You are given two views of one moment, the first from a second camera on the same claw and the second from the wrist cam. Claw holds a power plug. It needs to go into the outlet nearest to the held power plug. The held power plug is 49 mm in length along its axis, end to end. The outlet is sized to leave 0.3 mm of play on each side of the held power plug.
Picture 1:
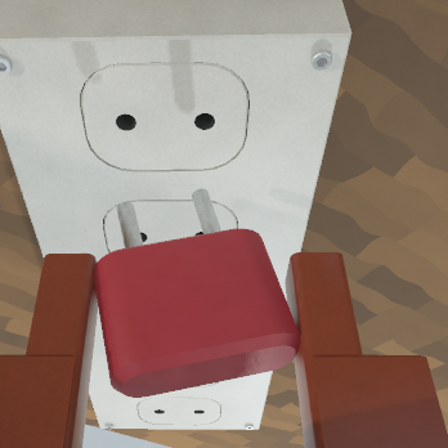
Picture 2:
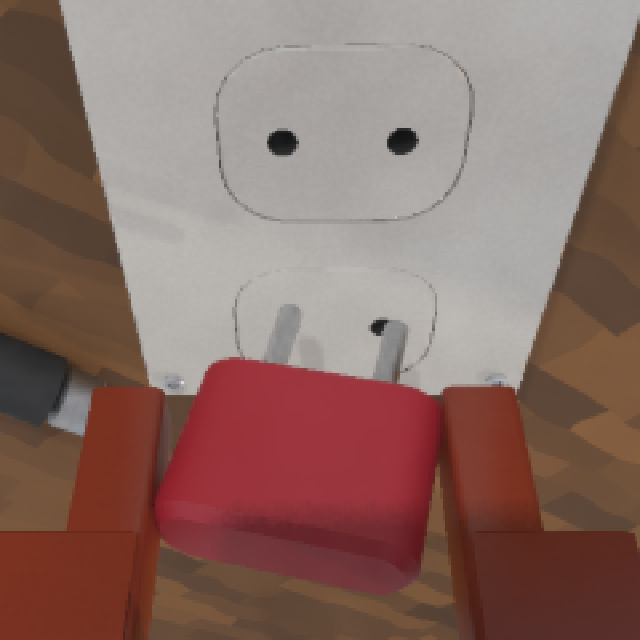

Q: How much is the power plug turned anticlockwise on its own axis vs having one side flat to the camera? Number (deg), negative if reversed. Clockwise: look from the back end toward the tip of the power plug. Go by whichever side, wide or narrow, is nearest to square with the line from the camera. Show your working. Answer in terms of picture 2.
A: Across its tip, its midline runs from [280, 308] to [409, 328]
Square to the camera, that would run from [281, 301] to [407, 335]
So it's rolled about 9° anticlockwise
Answer: 9
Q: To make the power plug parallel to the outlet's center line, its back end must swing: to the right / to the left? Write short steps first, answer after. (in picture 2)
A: Tip at [343, 318]
30 mm back along its center line: [307, 452]
If it were straight, that would be at [350, 458]
The difference has a component of 42.7 px to the left
At about 6.42 px/mm, that's 42.7 / 6.42 = 6.7 mm
Its back end leans asin(6.7 / 30) = 13° that way, so its tip points to the right
Answer: right
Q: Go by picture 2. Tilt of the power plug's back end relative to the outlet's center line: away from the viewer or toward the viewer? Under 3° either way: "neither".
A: neither
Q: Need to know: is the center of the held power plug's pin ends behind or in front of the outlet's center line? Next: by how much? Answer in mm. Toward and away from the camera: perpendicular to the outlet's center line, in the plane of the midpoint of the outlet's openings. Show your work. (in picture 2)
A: Picture 2: tip at [343, 318], outlet at [334, 327]
Picture 1: tip at [162, 200], outlet at [165, 122]
Let g be the gap along the axis, d the offset away from picture 2's camera, and s the offset to the right in picture 2
s ≈ 1.9 mm
In picture 2 it looks -1.5 mm out along the axis: 0.73 g + 0.69 d - 0.01 s = -1.5
In picture 1 it looks 18.8 mm out along the axis: 0.62 g - 0.78 d + 0.1 s = 18.8
Solving: g = 11.7 mm, d = -14.5 mm
Answer: in front, 14.5 mm
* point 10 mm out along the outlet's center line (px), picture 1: [164, 149]
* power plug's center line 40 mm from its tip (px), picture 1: [199, 335]
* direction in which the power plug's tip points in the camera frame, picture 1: [-0.21, -0.79, 0.57]
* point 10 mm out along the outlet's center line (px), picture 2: [335, 365]
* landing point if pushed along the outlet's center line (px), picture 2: [341, 273]
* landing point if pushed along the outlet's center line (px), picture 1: [163, 167]
